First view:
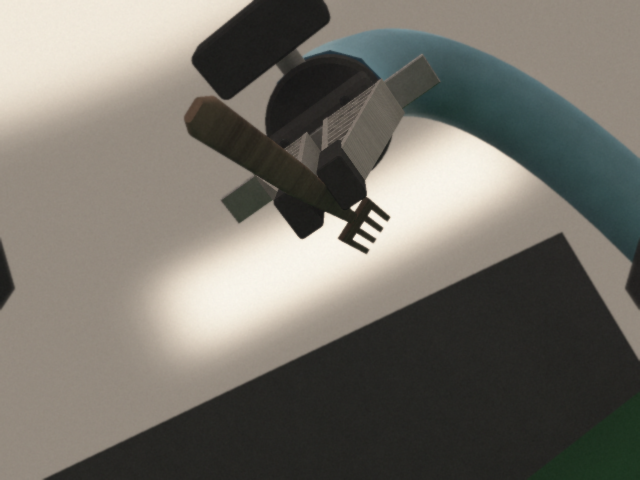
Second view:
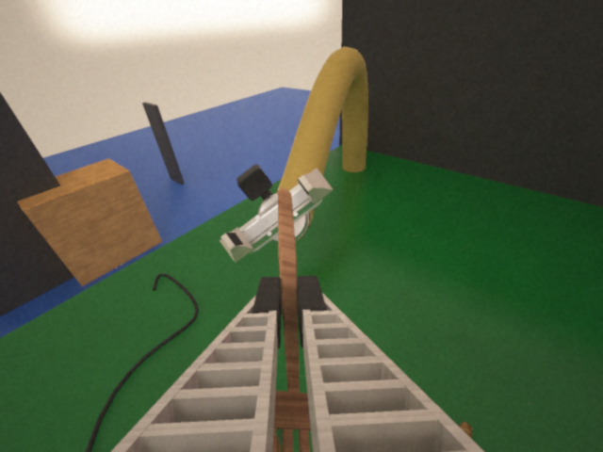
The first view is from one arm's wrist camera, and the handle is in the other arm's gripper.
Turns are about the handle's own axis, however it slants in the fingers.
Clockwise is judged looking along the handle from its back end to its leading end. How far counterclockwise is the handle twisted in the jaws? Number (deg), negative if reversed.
-25
